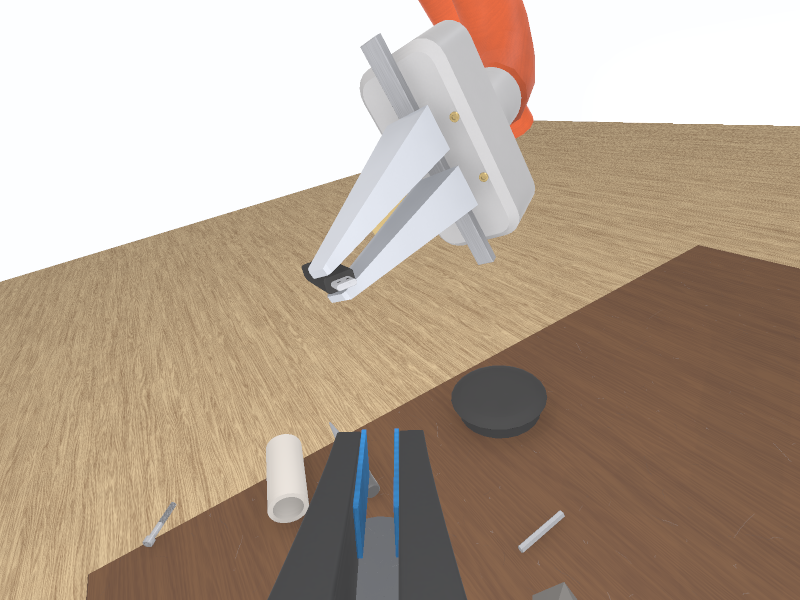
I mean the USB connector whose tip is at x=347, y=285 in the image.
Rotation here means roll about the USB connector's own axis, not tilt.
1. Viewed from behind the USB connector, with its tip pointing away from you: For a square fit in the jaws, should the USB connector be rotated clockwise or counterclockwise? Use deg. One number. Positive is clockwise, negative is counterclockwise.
18
